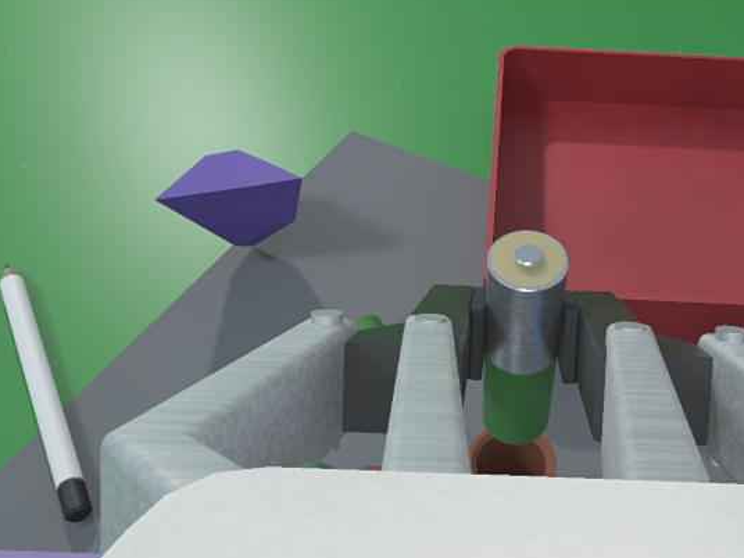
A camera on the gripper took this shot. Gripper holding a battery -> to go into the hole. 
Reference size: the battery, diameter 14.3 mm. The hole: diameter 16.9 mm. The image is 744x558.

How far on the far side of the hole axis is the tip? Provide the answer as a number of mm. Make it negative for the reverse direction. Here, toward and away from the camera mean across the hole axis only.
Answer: -4
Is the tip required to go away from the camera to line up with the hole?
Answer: Yes
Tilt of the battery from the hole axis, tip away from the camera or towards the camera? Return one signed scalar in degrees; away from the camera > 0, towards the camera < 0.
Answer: 0
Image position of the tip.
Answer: (515, 415)
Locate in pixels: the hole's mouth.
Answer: (511, 462)
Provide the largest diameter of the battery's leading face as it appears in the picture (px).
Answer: 66
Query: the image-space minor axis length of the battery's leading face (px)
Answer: 58
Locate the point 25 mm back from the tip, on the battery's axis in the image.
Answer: (521, 345)
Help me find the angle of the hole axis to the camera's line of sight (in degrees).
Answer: 29
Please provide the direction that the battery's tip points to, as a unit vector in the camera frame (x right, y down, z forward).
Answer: [-0.05, 0.72, 0.69]
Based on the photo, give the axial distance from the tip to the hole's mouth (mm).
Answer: 27
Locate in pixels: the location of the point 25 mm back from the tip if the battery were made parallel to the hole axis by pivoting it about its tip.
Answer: (521, 345)
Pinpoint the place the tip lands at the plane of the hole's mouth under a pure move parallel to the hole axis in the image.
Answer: (510, 478)
